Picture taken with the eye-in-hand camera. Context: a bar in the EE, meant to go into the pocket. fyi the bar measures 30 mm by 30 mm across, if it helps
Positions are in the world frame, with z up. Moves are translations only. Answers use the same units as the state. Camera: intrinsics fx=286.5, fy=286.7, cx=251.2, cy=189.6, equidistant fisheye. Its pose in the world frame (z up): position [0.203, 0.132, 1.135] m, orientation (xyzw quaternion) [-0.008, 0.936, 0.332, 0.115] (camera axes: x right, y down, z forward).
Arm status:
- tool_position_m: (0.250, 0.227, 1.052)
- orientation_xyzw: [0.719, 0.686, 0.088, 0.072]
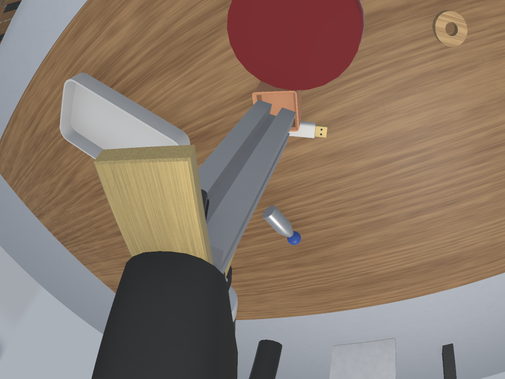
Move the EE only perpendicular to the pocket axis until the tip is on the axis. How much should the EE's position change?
(0.001, 0.002, 0.000)
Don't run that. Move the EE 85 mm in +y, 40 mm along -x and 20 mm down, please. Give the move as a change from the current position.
(-0.040, 0.085, -0.020)
